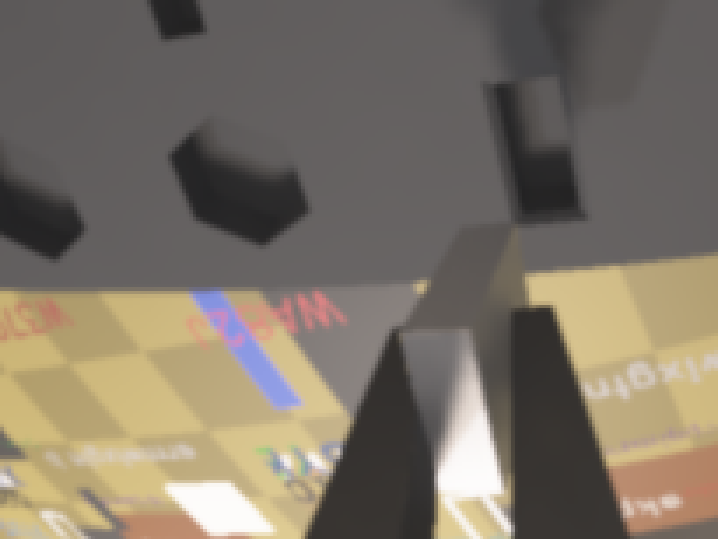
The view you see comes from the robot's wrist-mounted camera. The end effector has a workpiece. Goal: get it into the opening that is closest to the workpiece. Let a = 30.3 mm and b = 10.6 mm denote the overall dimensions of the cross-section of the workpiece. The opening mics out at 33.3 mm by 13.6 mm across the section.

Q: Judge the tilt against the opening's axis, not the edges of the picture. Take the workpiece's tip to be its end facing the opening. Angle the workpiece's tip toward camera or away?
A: toward
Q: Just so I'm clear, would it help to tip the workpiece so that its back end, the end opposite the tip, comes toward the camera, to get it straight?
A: No
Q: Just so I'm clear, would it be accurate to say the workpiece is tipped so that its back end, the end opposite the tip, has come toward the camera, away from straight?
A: Yes
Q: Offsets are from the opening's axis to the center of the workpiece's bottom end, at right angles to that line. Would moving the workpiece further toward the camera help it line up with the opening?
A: Yes
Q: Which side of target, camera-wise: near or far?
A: Far.
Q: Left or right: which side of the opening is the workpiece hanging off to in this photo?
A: left
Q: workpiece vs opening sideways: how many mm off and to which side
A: 3.1 mm, left
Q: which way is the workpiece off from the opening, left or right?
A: left
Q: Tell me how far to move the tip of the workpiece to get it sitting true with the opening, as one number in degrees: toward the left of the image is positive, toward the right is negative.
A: 5°
